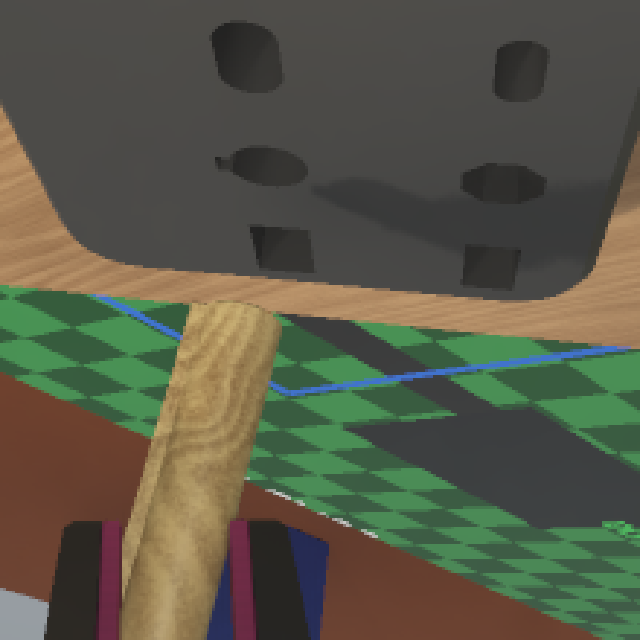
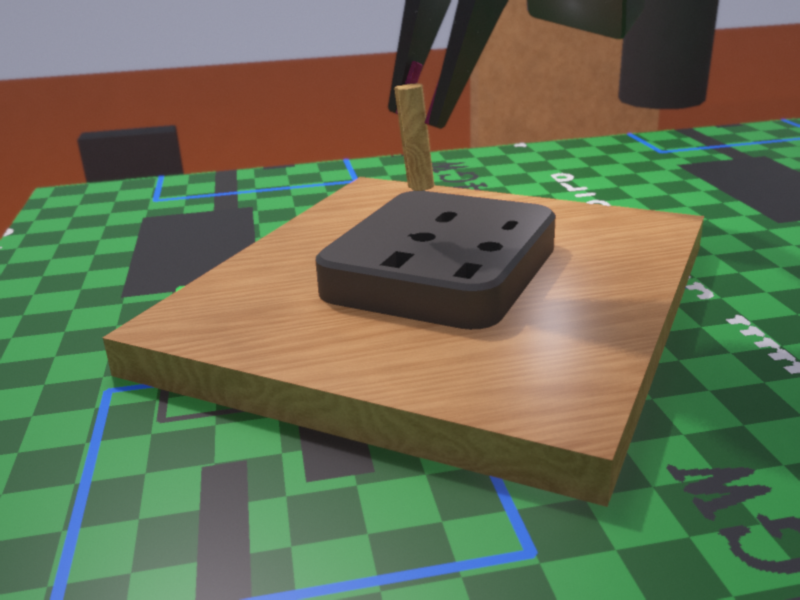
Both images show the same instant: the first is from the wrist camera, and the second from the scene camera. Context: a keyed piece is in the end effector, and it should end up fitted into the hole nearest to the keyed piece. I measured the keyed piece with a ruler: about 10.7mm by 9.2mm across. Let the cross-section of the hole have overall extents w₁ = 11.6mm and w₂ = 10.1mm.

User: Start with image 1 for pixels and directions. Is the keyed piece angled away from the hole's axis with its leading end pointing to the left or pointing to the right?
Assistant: right
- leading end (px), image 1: (244, 316)
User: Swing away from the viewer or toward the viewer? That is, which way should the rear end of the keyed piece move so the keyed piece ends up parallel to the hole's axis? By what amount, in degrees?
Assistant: toward, 1°
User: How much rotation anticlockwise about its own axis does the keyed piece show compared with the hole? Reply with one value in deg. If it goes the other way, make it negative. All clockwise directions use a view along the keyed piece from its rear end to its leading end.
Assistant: -7
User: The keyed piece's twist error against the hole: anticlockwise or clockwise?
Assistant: The twist error is clockwise.
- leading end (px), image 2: (422, 187)
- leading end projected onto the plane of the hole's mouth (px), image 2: (424, 236)
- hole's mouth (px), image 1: (268, 167)
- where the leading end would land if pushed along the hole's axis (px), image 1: (266, 163)
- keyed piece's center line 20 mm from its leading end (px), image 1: (199, 485)
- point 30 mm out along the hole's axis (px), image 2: (421, 164)
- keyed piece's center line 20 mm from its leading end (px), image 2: (416, 136)
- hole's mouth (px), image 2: (423, 237)
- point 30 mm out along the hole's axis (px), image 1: (234, 399)
